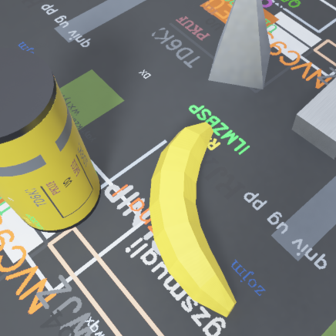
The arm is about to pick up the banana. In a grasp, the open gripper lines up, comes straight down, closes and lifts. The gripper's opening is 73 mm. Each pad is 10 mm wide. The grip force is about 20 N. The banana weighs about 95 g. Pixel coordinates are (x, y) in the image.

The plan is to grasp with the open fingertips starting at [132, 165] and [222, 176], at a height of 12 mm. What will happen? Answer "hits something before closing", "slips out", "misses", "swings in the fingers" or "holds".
holds
